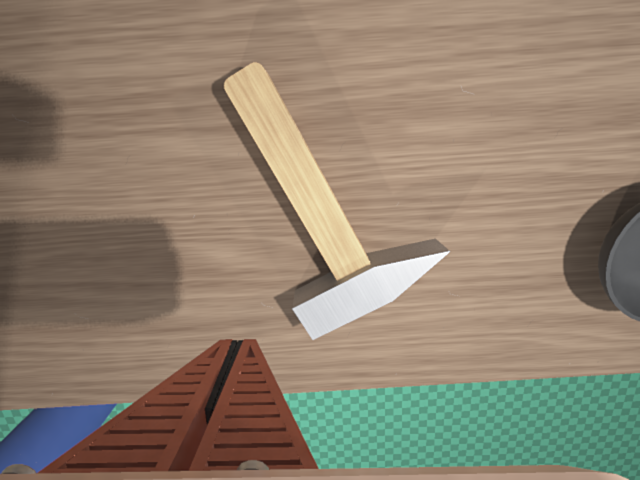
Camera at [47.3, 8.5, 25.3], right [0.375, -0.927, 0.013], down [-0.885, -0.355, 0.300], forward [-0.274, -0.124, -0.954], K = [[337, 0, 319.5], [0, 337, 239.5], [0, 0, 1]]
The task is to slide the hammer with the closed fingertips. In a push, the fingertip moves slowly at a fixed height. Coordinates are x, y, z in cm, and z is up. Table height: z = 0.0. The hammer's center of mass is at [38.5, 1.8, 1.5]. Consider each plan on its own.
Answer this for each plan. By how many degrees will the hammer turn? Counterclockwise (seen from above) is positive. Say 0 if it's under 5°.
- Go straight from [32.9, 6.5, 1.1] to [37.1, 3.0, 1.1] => 0
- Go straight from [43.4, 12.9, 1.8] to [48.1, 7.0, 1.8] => -29
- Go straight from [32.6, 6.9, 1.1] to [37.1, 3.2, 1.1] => 0
